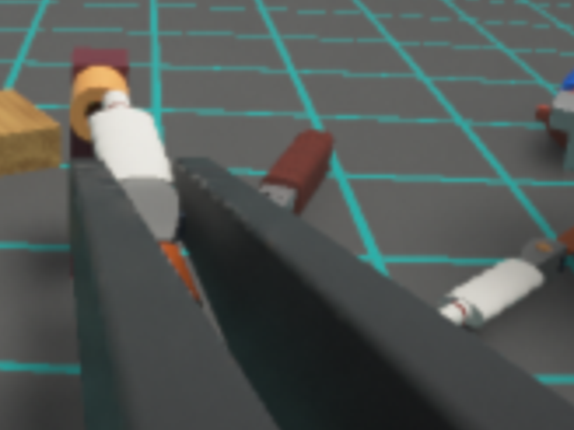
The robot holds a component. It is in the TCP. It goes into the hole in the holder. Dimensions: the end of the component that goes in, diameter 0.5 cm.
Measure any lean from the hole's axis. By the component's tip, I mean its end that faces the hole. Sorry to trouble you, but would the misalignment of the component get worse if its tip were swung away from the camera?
No
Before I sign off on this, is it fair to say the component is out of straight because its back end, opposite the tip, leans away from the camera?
Yes
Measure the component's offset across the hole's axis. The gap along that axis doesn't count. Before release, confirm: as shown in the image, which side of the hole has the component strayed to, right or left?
Right
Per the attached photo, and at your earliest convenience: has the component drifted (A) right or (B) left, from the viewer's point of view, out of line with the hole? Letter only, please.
A
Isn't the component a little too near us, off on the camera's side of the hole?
Yes
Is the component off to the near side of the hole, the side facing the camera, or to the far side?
near
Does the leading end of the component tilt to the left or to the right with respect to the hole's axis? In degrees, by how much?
6° left
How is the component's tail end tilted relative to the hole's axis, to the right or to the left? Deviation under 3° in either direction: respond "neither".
right
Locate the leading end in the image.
(115, 102)
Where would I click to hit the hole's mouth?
(98, 114)
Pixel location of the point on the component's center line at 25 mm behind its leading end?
(131, 157)
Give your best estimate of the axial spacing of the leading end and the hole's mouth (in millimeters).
1
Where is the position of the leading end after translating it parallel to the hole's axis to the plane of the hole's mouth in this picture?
(115, 100)
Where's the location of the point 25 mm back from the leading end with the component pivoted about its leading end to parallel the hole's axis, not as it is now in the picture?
(115, 148)
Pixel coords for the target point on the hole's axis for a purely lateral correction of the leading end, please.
(98, 117)
